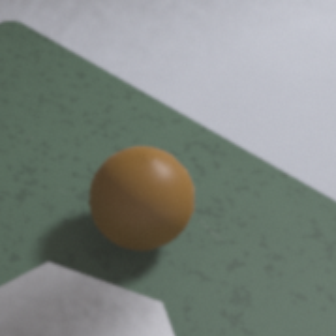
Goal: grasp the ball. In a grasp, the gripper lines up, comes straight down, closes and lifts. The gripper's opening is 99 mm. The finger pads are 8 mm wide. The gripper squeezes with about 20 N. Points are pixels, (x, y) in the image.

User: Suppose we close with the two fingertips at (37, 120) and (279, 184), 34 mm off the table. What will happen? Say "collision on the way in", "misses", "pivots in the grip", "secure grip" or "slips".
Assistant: slips
